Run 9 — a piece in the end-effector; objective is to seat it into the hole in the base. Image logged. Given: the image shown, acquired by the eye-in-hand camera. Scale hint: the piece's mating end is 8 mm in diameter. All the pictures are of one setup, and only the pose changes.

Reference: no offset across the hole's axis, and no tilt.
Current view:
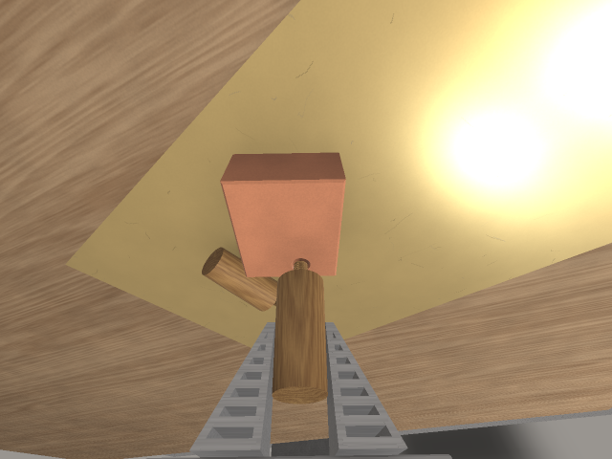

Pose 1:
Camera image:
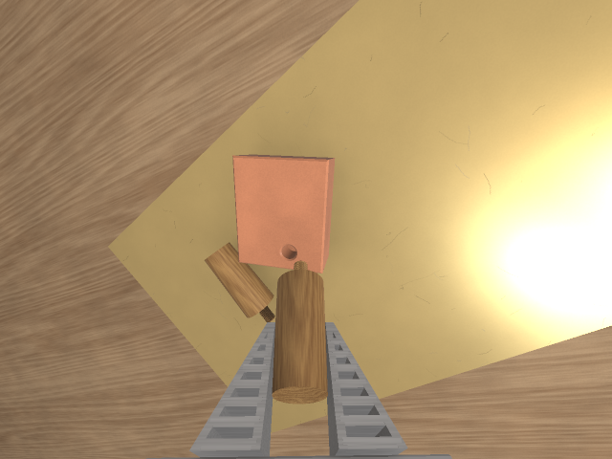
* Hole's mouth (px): [288, 252]
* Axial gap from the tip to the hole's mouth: 6.4 mm

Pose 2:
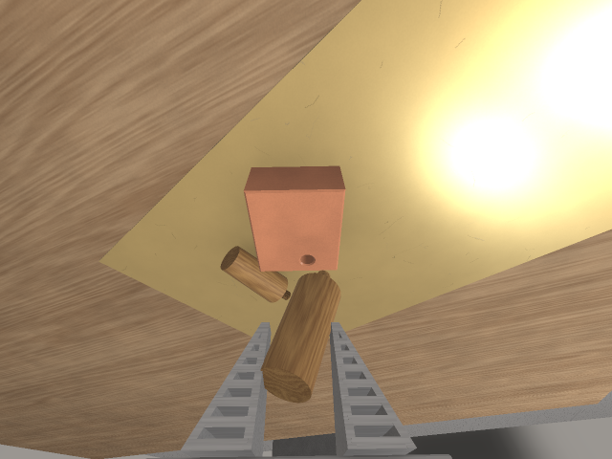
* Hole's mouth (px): [307, 260]
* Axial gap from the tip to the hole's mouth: 20.7 mm

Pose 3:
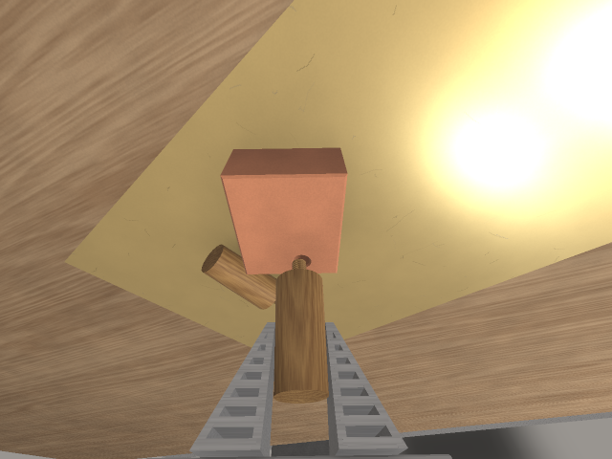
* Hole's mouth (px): [301, 261]
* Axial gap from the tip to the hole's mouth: 0.4 mm

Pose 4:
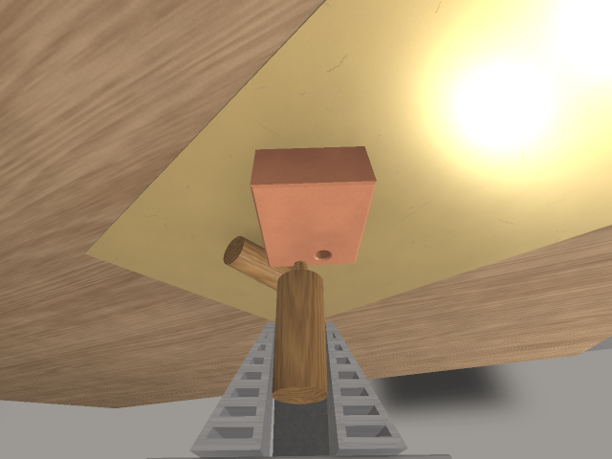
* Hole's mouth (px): [322, 255]
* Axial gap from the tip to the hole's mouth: 6.7 mm

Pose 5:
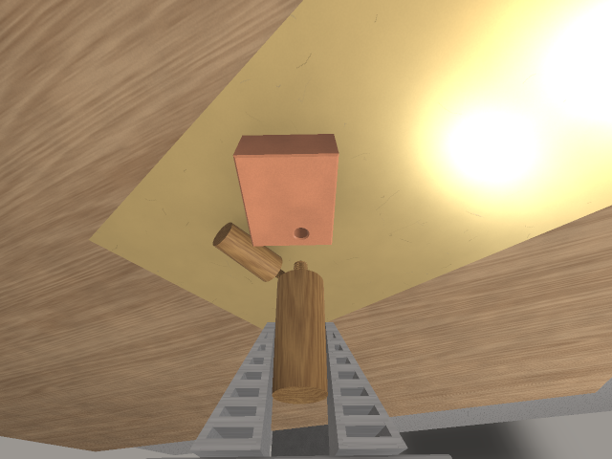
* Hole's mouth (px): [300, 233]
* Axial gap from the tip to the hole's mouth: 26.7 mm

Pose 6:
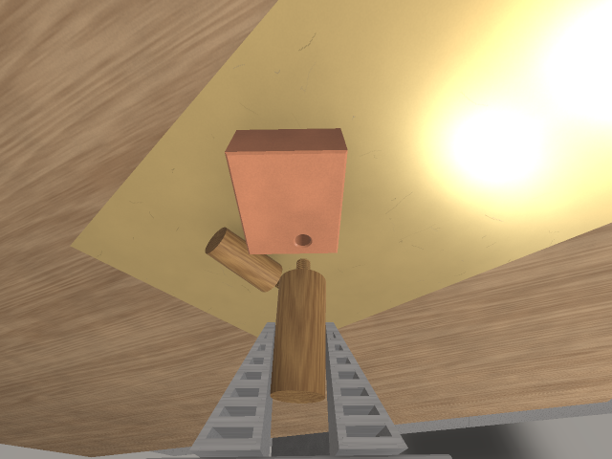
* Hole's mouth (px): [302, 241]
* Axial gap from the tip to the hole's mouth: 10.9 mm

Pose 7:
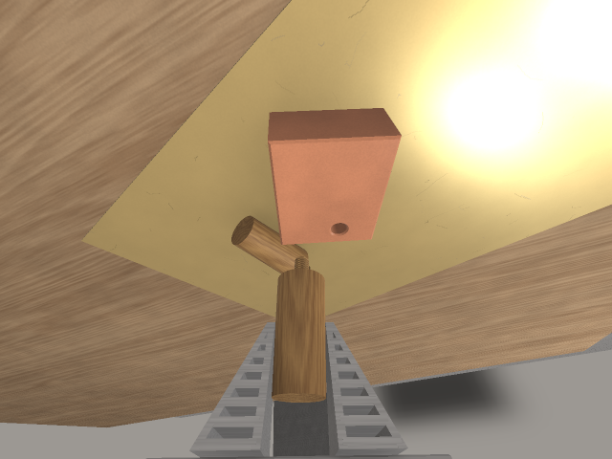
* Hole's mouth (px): [339, 229]
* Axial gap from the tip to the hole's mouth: 11.6 mm
